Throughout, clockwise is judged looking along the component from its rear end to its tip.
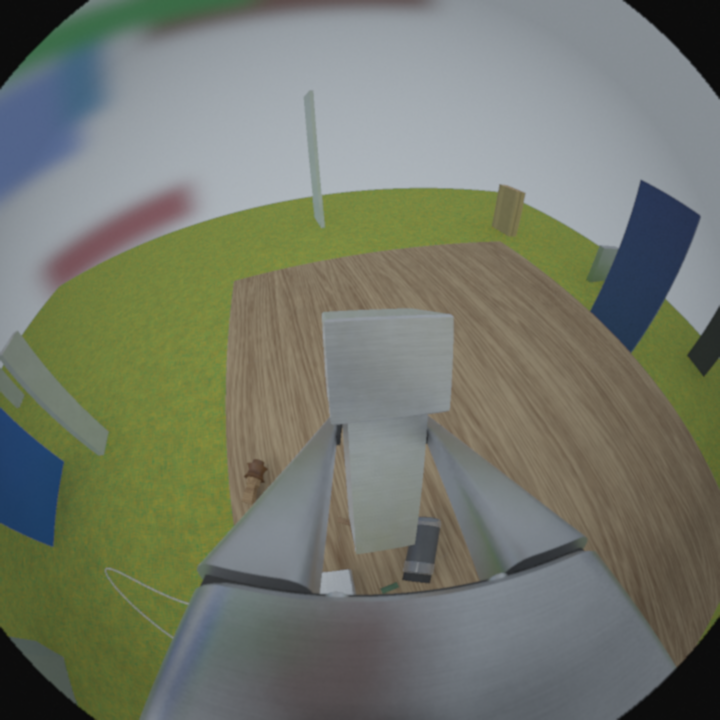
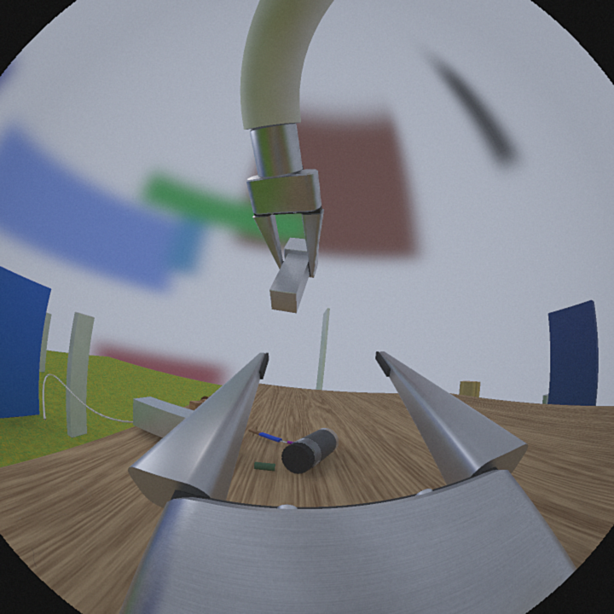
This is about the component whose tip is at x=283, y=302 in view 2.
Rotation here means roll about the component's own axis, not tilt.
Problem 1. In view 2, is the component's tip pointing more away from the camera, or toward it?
toward
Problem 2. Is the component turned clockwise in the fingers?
no
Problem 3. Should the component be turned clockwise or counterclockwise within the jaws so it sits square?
clockwise
